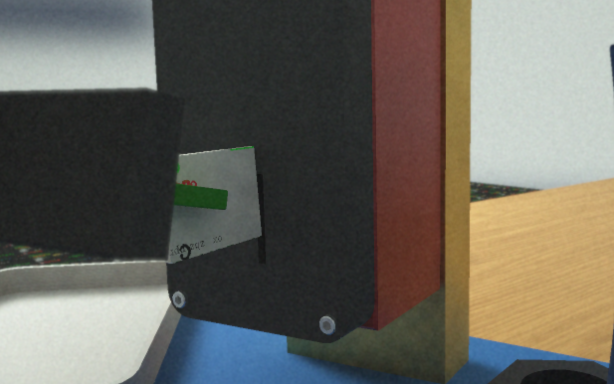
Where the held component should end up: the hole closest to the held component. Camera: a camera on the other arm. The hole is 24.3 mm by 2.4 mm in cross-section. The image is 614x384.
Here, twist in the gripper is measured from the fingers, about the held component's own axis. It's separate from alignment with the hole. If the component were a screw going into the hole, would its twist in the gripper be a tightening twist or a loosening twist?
It would be a loosening twist of 3 degrees.
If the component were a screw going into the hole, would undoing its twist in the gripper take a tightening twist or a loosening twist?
It would take a tightening twist of 3 degrees.
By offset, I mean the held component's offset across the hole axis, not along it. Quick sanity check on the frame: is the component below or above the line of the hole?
Above
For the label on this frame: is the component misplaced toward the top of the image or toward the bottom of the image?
Top
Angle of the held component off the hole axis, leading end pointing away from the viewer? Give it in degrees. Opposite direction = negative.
-2
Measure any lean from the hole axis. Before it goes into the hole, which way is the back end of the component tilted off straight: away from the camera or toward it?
The back end is tilted 2° away from the camera.
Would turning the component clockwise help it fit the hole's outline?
Yes.
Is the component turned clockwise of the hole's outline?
No.
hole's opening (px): (260, 219)
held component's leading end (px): (255, 191)
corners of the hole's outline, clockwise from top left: (255, 174), (262, 174), (265, 264), (258, 263)
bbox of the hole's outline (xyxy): [255, 174, 265, 264]
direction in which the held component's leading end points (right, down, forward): [0.49, -0.13, 0.86]
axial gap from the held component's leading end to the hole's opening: 0.9 mm
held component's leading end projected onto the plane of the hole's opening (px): (257, 190)
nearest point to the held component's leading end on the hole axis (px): (258, 219)
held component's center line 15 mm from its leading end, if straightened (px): (217, 199)
